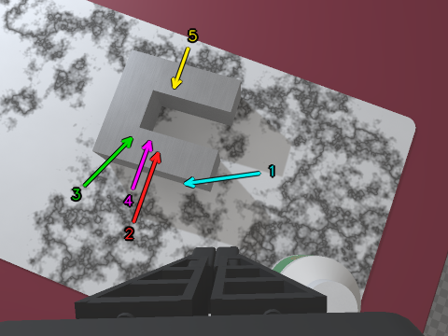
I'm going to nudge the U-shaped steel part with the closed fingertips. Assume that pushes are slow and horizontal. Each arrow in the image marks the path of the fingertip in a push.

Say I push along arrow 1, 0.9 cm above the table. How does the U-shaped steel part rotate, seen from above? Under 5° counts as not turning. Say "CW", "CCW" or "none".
CW

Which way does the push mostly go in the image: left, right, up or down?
left
